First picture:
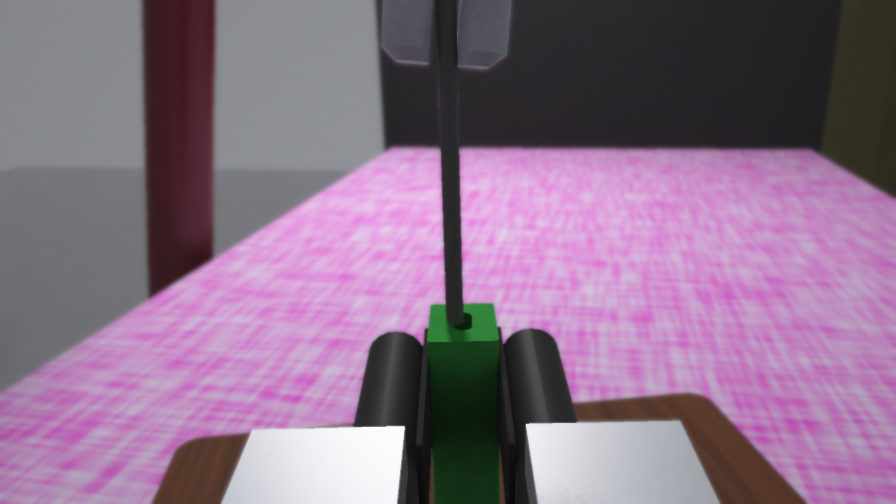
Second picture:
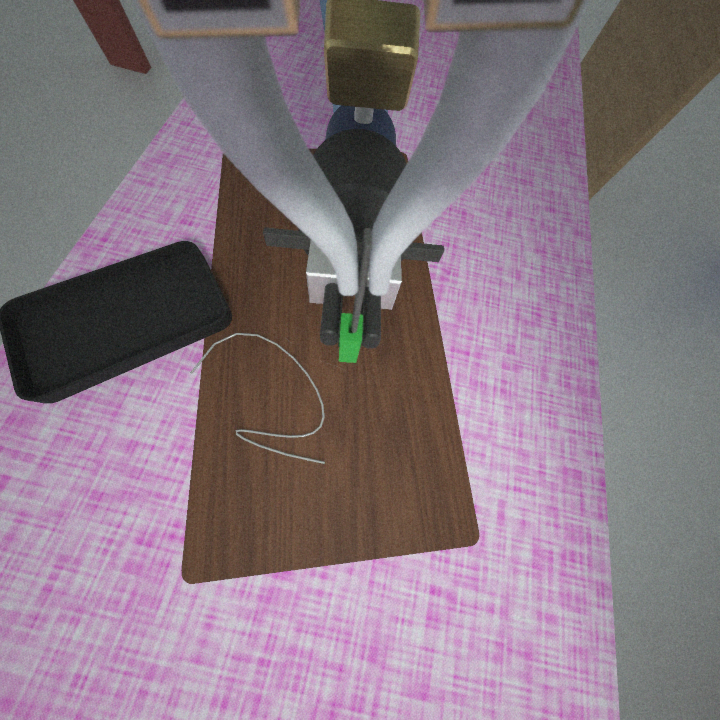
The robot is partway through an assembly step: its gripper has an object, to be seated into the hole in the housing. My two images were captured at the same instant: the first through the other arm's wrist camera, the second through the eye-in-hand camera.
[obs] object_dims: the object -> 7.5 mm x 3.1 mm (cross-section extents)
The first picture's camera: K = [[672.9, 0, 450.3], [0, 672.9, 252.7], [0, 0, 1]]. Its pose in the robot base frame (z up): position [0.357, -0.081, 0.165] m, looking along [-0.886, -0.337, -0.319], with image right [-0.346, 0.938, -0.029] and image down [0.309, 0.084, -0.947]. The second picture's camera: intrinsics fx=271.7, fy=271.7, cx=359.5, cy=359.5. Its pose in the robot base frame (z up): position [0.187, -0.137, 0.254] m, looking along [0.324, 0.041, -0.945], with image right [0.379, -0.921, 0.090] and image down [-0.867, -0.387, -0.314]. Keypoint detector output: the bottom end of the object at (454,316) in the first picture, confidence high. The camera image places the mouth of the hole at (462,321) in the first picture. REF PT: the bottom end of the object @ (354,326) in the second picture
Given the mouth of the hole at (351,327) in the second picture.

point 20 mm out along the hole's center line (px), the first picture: (459,215)
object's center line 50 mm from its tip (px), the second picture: (363,272)
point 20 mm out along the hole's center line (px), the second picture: (353,310)
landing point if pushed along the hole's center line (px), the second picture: (354,327)
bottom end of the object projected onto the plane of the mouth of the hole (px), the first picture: (454,321)
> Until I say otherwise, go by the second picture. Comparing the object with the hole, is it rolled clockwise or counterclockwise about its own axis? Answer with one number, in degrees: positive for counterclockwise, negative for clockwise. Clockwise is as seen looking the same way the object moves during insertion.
3
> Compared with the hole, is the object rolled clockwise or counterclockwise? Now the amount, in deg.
counterclockwise, 3°
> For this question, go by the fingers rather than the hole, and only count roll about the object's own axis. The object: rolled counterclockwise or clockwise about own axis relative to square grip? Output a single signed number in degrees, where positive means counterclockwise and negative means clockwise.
1
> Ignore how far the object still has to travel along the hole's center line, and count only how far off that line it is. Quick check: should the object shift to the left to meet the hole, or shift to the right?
It should shift to the left.
